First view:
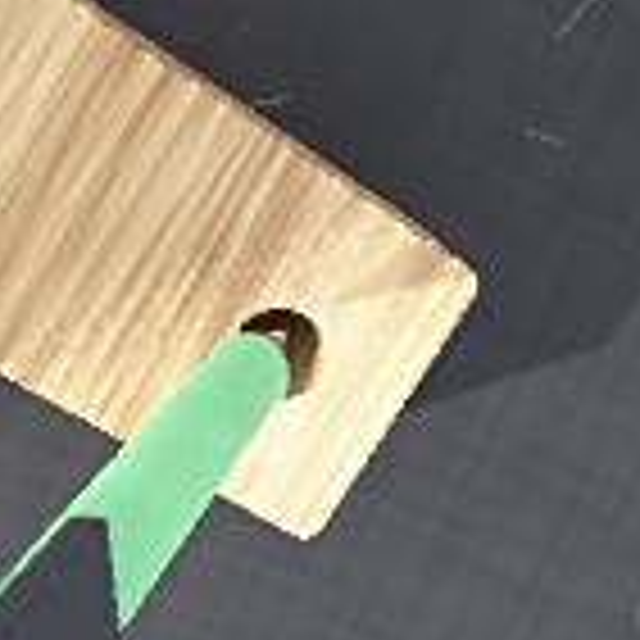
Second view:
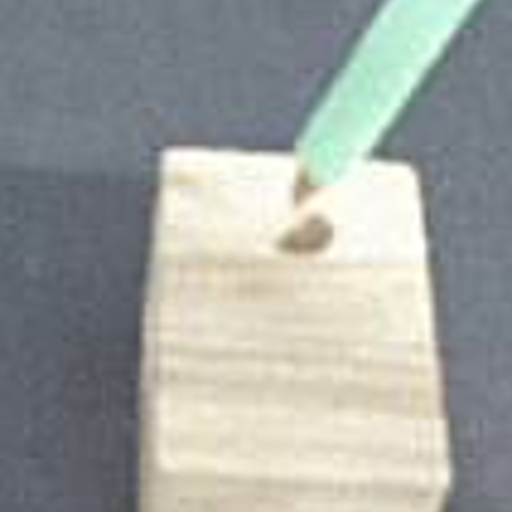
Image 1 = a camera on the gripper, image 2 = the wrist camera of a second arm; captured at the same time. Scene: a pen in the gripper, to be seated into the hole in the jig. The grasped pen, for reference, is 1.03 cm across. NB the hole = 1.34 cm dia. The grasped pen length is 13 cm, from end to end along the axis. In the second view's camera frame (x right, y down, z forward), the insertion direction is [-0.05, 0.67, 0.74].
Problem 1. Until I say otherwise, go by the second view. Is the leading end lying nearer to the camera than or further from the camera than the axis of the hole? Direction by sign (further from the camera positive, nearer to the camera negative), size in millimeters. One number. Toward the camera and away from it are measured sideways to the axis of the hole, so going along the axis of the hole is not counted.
-3.7
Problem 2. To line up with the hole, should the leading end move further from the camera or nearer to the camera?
Further
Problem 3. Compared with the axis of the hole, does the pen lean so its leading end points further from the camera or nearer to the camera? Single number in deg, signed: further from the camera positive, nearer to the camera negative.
12
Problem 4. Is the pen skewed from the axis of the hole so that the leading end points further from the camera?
Yes
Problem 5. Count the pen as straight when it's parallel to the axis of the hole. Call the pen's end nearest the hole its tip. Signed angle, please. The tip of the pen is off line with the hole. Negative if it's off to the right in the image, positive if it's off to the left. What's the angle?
14°
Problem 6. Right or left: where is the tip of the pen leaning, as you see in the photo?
left
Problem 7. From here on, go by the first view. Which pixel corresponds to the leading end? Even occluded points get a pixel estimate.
(279, 334)
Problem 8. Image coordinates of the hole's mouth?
(281, 355)
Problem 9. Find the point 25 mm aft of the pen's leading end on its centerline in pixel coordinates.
(238, 385)
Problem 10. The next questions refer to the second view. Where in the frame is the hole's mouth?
(299, 228)
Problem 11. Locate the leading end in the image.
(287, 214)
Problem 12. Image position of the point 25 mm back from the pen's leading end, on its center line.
(338, 137)
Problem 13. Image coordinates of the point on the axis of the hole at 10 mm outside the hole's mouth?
(307, 188)
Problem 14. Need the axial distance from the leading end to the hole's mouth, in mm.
6.3
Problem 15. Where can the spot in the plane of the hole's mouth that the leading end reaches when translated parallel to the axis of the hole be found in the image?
(282, 239)
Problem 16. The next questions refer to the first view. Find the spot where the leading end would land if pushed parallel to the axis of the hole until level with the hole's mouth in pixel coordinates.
(274, 324)
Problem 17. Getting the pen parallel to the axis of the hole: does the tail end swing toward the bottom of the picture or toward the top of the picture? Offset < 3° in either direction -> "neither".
neither
